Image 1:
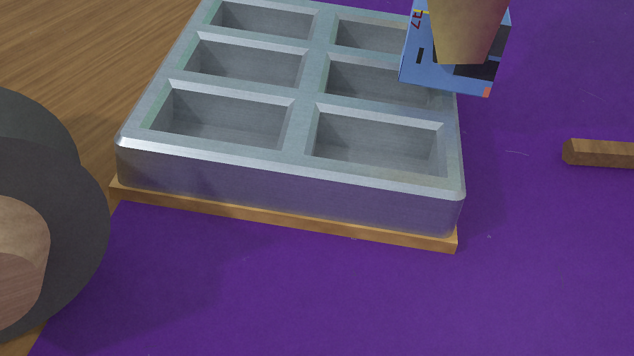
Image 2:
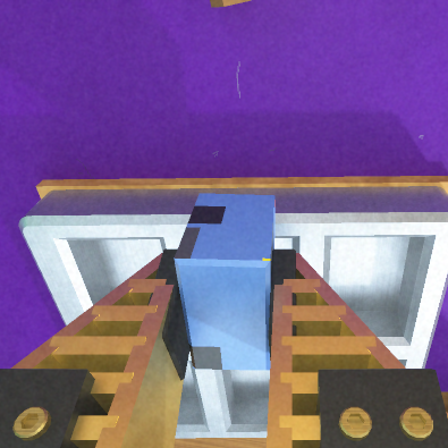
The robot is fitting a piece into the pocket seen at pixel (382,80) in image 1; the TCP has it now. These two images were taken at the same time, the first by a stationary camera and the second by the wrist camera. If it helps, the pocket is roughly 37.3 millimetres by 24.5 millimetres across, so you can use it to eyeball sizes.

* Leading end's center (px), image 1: (442, 78)
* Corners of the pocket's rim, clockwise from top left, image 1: (331, 55), (435, 71), (437, 107), (324, 89)
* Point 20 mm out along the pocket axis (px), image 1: (393, 26)
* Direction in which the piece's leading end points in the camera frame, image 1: [-0.11, 0.77, 0.62]
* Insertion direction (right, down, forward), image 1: [-0.11, 0.77, 0.62]
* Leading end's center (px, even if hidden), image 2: (240, 246)
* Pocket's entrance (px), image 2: (249, 297)
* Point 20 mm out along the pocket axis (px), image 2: (243, 350)
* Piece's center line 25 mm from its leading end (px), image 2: (228, 316)
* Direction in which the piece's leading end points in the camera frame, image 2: [0.00, -0.61, 0.80]
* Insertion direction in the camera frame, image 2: [0.00, -0.61, 0.80]
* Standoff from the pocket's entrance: 0.4 cm
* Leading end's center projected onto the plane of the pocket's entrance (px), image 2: (242, 238)
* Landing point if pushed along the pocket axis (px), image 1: (439, 88)
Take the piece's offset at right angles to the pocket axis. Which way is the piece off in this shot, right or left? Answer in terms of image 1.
It's off to the right.
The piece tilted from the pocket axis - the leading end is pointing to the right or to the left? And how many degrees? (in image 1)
0 degrees
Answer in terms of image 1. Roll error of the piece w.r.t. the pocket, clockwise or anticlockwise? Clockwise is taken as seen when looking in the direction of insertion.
Clockwise
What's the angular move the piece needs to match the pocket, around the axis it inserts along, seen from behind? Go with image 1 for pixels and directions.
2 degrees counterclockwise
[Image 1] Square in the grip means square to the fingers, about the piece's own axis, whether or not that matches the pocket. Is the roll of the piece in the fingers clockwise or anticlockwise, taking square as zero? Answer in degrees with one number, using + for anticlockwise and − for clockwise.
-2
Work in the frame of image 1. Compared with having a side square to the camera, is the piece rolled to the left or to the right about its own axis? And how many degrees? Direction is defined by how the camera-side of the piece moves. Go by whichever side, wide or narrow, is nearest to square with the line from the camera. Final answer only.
Right, 7 degrees
